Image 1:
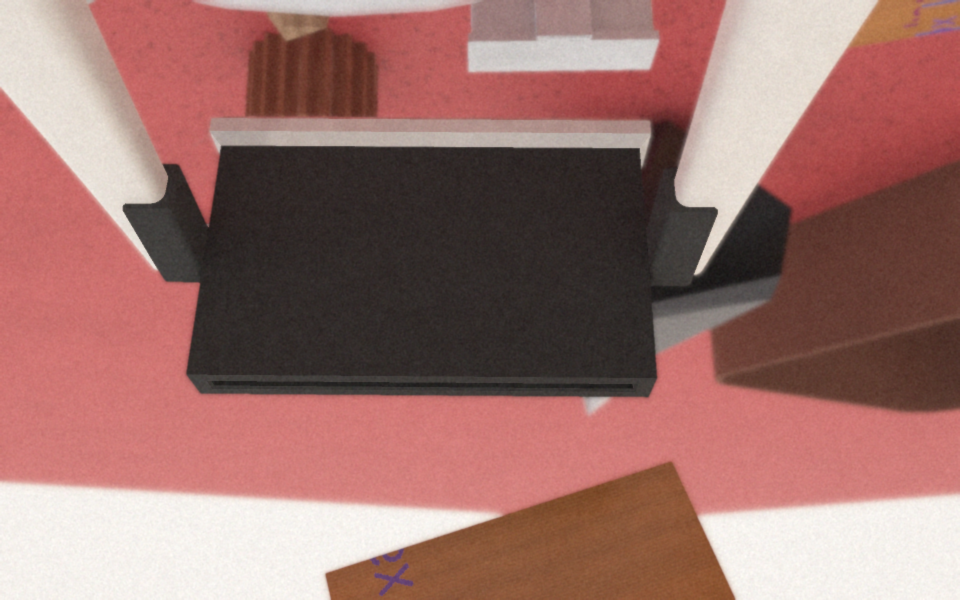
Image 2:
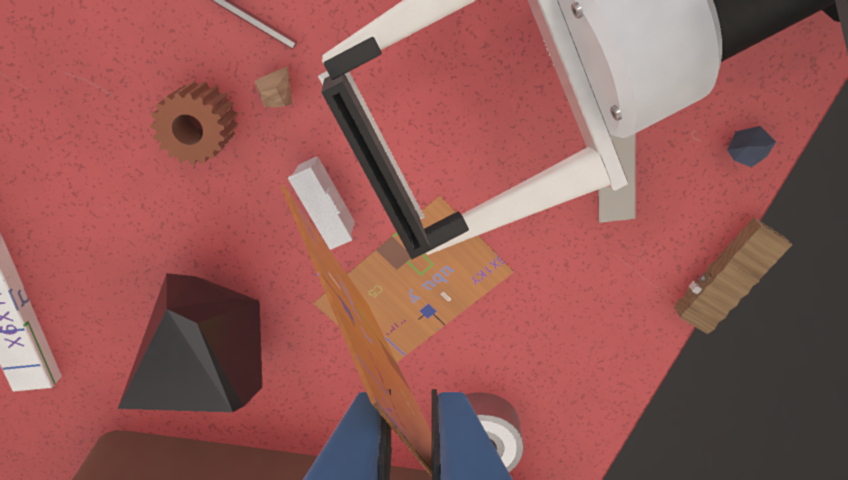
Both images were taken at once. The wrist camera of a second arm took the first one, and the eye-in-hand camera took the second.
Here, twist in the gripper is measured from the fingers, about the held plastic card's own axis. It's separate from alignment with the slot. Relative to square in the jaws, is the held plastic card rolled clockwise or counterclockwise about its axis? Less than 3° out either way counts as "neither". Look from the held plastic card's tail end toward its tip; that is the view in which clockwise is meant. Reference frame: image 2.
counterclockwise
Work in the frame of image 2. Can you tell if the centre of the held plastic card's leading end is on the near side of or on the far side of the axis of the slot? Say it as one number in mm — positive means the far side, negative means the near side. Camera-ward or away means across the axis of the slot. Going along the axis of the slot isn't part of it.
19.7
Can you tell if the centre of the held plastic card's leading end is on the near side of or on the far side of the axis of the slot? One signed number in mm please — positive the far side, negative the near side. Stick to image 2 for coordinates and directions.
19.7
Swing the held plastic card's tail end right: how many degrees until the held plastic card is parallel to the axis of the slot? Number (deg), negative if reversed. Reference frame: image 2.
-14
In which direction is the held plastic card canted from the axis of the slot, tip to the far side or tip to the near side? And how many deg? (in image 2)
14° to the near side
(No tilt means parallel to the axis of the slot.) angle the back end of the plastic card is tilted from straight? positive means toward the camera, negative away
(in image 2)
-14°
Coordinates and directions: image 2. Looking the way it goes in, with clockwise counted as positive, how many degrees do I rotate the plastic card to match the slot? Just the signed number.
+2
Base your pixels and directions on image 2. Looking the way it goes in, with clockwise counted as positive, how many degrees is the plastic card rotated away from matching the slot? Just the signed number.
-2
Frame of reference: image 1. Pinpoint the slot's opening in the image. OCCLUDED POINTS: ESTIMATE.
[422, 386]
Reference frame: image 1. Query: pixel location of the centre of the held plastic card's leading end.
[502, 515]
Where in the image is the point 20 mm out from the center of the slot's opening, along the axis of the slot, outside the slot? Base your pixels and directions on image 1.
[417, 540]
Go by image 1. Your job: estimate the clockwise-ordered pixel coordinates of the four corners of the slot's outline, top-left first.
[211, 381], [633, 385], [631, 391], [215, 387]
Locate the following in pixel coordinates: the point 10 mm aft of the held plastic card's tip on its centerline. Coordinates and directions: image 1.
[524, 579]
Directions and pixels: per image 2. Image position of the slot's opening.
[378, 175]
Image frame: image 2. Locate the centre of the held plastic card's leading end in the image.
[328, 250]
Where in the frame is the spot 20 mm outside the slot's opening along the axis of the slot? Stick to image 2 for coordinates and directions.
[382, 192]
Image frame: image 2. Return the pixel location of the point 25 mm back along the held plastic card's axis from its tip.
[350, 298]
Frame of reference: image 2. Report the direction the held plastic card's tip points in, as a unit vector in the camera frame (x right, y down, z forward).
[-0.35, -0.52, 0.78]
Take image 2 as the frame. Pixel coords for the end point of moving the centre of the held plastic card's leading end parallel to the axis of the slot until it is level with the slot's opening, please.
[328, 237]
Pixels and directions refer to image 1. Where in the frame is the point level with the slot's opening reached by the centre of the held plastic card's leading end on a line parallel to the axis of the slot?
[502, 442]
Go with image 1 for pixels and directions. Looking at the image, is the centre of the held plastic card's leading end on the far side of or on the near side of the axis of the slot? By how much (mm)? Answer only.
23.2 mm to the far side
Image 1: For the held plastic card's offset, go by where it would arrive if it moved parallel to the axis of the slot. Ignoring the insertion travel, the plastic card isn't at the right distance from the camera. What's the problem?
It's too far from the camera.
